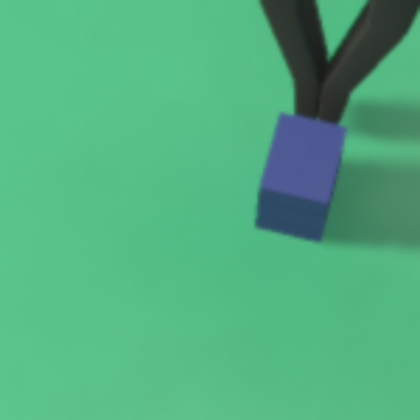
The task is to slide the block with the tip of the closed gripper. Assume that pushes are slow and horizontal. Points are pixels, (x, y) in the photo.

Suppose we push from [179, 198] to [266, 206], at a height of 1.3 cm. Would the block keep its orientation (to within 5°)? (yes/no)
no
